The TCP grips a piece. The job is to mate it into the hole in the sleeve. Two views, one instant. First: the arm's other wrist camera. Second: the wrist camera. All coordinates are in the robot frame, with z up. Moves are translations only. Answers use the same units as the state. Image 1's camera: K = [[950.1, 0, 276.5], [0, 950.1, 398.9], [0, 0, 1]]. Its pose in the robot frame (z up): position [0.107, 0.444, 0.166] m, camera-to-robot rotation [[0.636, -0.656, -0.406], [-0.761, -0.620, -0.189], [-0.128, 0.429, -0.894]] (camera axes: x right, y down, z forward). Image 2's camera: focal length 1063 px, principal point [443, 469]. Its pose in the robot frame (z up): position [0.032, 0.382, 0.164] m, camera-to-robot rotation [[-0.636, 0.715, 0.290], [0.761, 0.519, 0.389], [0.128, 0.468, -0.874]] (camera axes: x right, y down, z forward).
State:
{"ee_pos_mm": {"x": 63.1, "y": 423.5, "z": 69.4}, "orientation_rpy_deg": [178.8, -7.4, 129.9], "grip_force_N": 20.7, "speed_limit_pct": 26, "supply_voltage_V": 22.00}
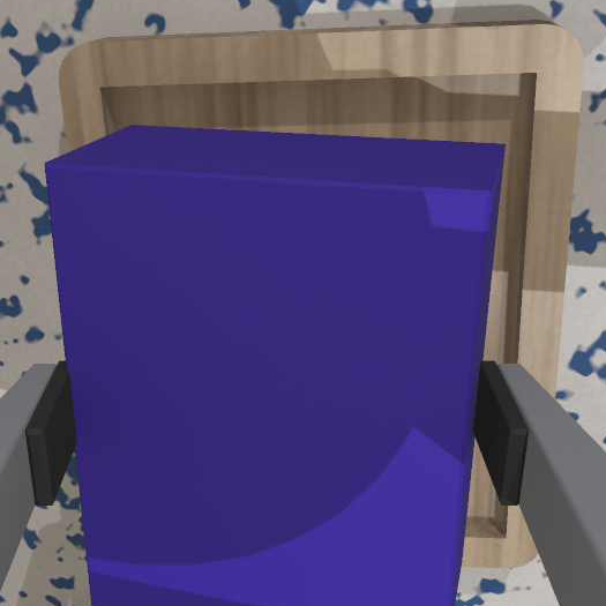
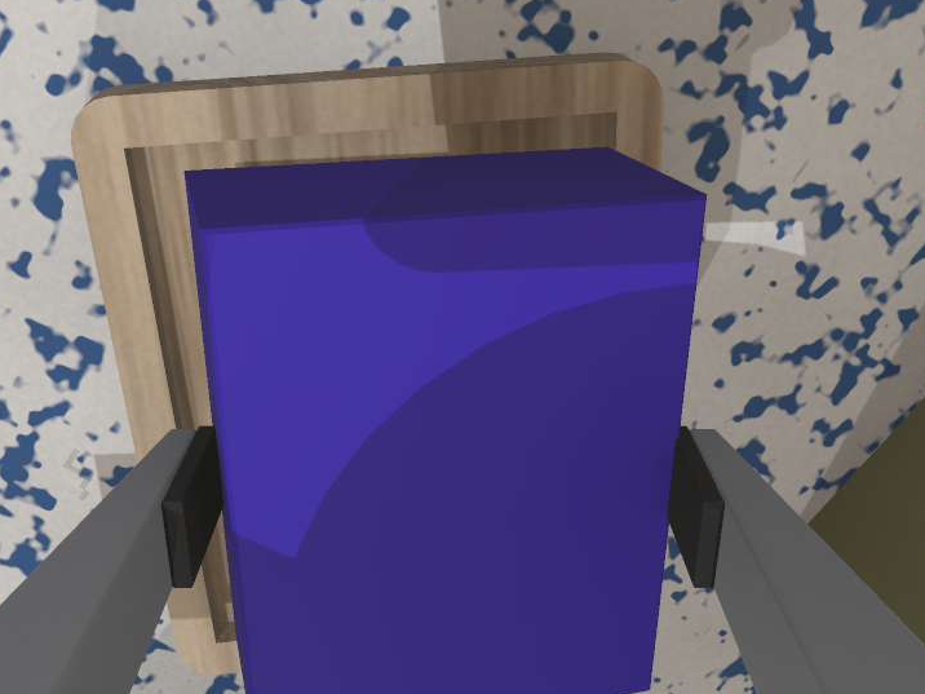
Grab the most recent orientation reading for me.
[178.8, -7.4, 129.9]
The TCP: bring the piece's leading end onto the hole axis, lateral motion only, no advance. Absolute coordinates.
{"x": 65.0, "y": 423.7, "z": 69.4}
